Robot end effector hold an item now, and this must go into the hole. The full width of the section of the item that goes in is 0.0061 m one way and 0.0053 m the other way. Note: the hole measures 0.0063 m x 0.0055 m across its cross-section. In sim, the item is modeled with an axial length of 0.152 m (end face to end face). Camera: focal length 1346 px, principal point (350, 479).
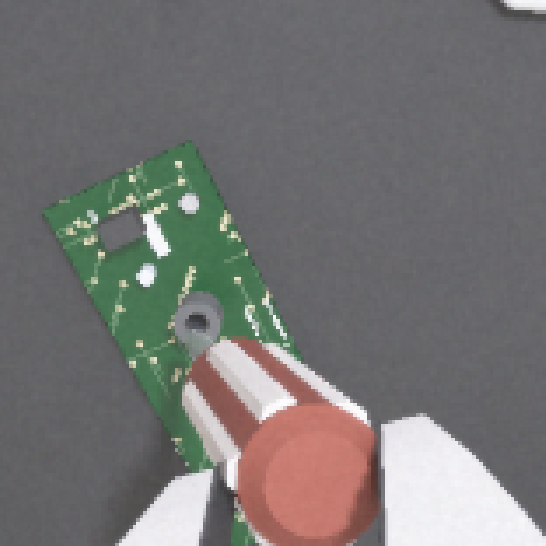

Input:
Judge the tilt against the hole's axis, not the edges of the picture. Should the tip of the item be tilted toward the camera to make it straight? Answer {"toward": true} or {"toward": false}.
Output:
{"toward": true}
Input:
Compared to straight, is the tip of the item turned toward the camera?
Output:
No
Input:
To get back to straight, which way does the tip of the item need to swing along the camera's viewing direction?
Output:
Toward the camera
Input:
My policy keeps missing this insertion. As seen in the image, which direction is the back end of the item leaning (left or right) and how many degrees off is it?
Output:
Right, 7 degrees
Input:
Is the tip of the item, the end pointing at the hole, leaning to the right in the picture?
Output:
No
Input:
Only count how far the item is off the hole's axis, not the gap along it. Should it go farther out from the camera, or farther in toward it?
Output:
Farther out from the camera, 3.3 mm.
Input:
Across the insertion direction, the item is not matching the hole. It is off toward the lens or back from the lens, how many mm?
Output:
Toward the lens, 3.3 mm.
